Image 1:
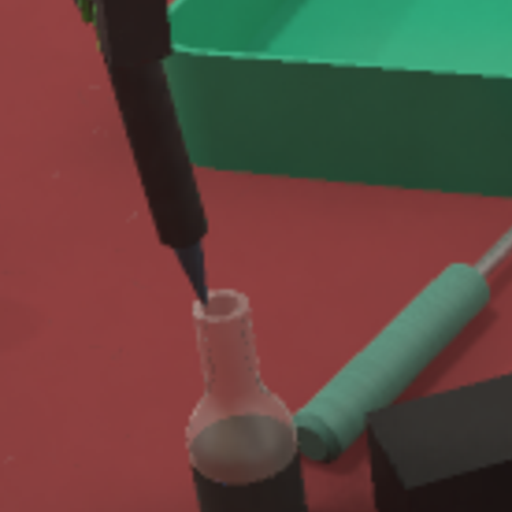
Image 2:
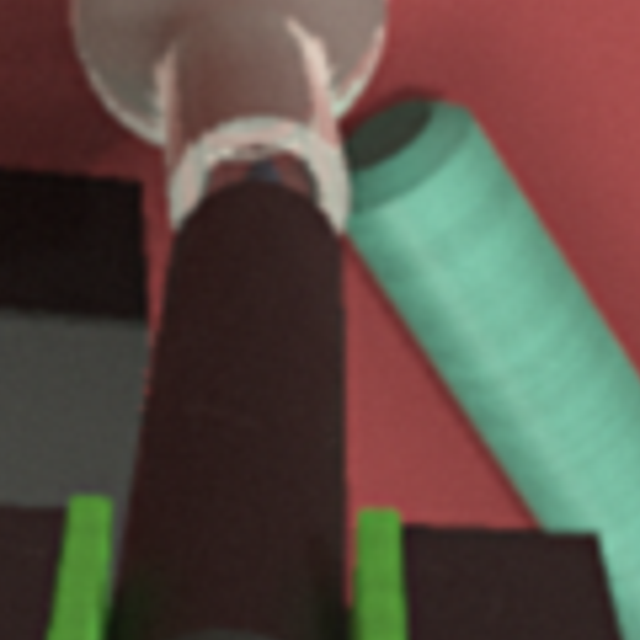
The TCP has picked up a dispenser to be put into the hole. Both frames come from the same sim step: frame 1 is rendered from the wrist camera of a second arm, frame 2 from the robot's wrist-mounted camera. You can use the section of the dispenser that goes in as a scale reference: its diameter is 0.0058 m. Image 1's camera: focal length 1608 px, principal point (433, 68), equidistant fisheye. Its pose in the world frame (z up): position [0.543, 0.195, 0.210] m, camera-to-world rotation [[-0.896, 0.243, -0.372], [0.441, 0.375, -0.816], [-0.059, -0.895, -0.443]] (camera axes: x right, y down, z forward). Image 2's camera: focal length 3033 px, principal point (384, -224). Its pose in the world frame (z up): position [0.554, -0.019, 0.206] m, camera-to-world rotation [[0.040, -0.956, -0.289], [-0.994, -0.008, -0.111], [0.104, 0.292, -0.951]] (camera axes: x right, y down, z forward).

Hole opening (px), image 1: (220, 305)
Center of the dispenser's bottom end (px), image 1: (205, 303)
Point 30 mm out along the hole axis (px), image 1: (197, 156)
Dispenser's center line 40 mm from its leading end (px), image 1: (150, 119)
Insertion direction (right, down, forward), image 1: [0.06, 0.89, 0.44]
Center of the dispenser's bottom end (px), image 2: (263, 166)
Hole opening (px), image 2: (260, 200)
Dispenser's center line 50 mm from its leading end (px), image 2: (235, 546)
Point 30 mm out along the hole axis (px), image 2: (303, 480)
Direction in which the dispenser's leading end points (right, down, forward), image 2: [-0.02, -0.16, 0.99]
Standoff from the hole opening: 1.3 mm
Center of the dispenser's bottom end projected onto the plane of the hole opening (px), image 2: (262, 156)
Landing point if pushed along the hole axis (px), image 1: (206, 309)
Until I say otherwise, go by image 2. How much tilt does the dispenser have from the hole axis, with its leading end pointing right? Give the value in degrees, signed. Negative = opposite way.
4
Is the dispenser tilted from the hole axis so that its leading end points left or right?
Right
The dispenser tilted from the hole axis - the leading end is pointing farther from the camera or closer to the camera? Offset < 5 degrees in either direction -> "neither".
Farther
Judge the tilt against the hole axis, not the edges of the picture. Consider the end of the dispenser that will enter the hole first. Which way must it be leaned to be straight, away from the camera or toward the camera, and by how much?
Toward the camera, 8°
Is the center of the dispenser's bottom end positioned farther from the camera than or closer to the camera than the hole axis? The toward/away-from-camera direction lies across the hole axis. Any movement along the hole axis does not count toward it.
Closer
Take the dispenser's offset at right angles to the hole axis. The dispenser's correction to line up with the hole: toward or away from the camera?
Away
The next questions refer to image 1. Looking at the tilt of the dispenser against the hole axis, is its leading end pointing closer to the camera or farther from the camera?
Farther
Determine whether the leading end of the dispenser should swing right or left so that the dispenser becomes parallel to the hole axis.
Left
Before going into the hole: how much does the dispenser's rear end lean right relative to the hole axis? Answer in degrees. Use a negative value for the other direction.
-6
